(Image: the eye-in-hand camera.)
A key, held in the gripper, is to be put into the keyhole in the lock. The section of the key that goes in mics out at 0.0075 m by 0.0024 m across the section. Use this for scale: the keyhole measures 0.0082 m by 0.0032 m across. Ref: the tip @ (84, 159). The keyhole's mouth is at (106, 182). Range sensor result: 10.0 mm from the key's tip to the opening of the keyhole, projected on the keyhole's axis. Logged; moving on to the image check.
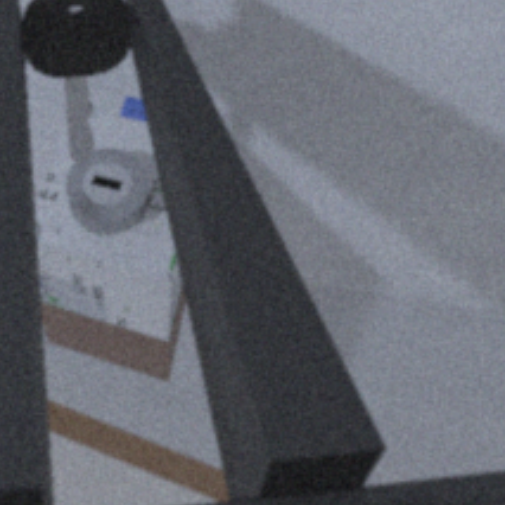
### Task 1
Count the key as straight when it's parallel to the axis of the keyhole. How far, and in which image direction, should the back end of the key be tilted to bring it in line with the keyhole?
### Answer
2.3° to the left
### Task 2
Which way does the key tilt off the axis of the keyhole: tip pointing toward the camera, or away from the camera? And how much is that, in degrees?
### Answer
Toward, 5.1 degrees
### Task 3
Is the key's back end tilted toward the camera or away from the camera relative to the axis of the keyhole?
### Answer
Away
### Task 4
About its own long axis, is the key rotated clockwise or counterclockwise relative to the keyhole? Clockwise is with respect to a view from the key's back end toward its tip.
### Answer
Counterclockwise
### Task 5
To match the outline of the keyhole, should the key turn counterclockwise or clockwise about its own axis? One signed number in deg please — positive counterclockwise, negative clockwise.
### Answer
-24.1
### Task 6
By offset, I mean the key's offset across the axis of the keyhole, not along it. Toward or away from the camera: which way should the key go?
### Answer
Toward the camera
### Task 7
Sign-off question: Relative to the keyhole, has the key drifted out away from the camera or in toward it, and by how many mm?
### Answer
Out away from the camera, 2 mm
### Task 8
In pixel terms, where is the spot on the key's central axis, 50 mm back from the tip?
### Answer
(75, 17)
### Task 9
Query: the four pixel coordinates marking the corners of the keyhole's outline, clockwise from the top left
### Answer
(94, 174), (122, 181), (119, 191), (91, 184)
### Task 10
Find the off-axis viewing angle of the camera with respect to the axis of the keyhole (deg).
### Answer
31.4 degrees
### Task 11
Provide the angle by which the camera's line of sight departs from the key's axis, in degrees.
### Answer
38.5 degrees
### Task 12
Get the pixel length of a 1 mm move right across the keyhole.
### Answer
3.6
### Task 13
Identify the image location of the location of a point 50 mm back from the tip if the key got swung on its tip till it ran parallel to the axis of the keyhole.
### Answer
(67, 31)
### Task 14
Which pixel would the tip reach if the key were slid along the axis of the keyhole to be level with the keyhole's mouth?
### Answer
(86, 179)
